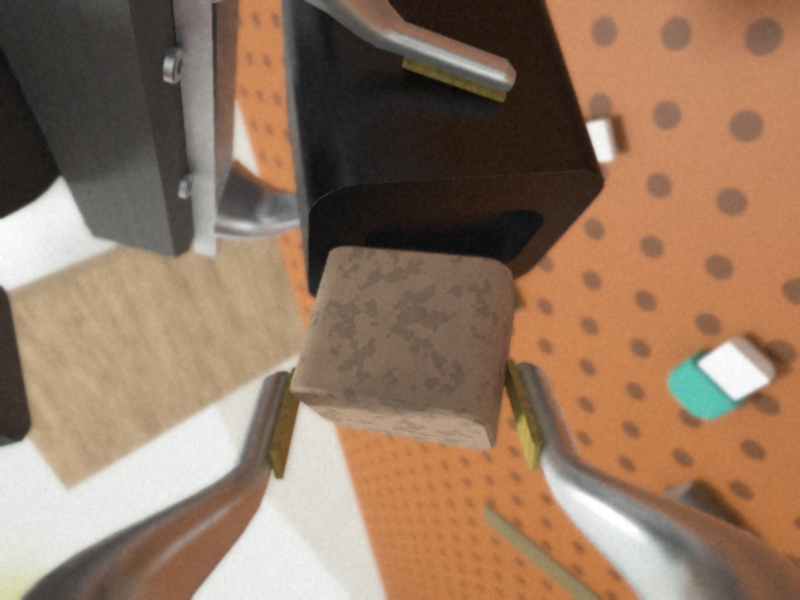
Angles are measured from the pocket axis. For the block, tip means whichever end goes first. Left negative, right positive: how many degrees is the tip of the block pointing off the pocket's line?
20.7°

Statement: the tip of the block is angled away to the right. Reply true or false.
true

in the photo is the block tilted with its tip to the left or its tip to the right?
right

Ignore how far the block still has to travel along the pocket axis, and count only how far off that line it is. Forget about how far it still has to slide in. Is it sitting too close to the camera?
Yes

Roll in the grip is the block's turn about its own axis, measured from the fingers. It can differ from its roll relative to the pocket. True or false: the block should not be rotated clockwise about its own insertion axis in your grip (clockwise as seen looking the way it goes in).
False

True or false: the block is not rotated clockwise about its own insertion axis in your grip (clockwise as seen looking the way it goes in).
True

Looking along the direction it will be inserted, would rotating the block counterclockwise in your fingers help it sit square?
No

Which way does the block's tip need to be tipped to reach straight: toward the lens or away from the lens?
Toward the lens, by 6.8°.

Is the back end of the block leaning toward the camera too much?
Yes

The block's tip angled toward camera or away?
away

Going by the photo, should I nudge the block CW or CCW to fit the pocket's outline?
Nudge it 20.9° CW.

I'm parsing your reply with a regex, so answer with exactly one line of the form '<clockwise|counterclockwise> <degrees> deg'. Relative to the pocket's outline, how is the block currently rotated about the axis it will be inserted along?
counterclockwise 20.9 deg

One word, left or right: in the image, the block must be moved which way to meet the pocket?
right

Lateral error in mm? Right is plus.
-4.6 mm

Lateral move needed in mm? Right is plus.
4.6 mm
